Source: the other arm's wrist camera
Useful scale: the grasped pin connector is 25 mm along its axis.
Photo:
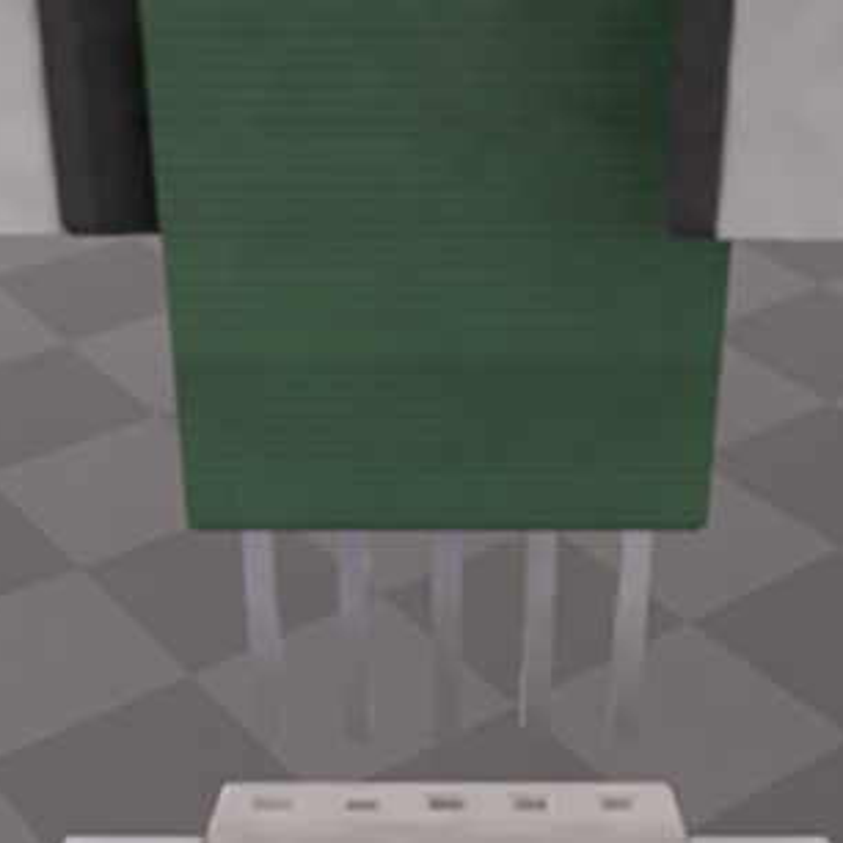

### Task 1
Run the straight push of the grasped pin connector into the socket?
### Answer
Yes. It's lined up and straight, so push it straight in.
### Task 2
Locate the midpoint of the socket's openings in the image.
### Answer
(446, 802)
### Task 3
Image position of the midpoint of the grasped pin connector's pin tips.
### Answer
(447, 735)
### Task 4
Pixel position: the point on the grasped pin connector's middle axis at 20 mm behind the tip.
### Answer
(447, 152)
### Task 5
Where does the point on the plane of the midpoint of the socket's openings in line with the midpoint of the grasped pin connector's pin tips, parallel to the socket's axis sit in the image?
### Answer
(447, 800)
